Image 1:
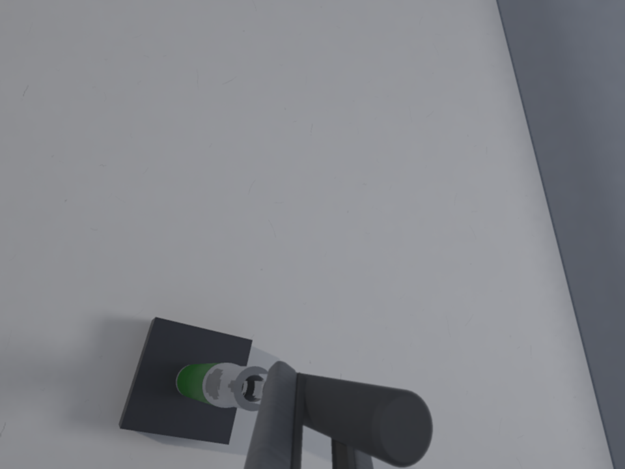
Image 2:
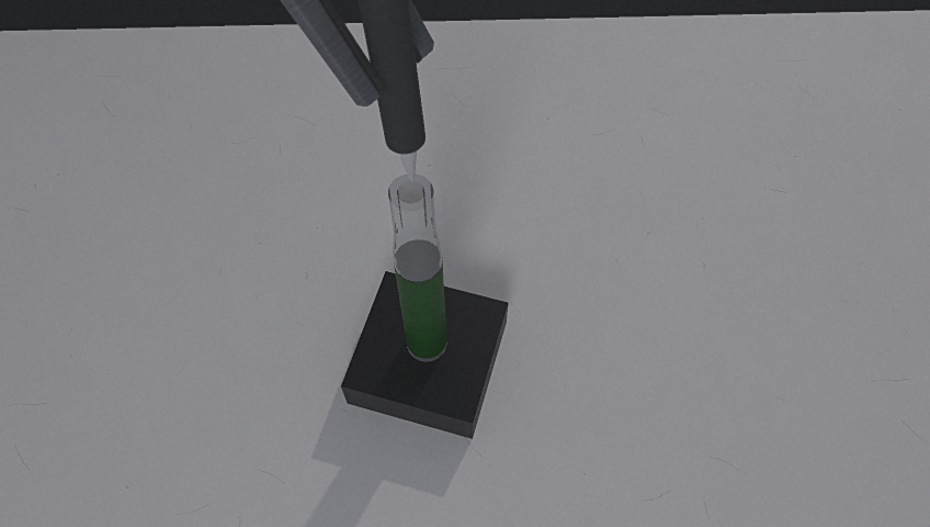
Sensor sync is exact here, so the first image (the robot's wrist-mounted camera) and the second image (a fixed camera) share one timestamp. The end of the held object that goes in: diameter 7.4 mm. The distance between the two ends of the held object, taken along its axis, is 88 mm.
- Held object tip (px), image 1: (263, 386)
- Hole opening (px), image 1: (254, 388)
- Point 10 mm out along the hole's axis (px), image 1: (263, 389)
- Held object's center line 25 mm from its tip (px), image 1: (286, 392)
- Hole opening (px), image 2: (410, 192)
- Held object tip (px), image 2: (412, 180)
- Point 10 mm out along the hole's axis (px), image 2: (409, 174)
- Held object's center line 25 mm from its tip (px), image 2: (404, 129)
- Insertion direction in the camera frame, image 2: [0.00, 0.49, 0.87]
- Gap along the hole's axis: 0.008 m
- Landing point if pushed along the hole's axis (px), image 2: (413, 193)
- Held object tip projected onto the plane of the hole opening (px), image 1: (256, 385)
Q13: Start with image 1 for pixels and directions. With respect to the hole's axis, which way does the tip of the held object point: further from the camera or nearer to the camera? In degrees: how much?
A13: Further, 2°
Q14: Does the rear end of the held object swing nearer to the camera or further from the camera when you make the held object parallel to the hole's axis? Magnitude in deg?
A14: Further, 2°
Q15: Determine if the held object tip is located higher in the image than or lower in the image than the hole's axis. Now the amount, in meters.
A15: Higher, 0.001 m
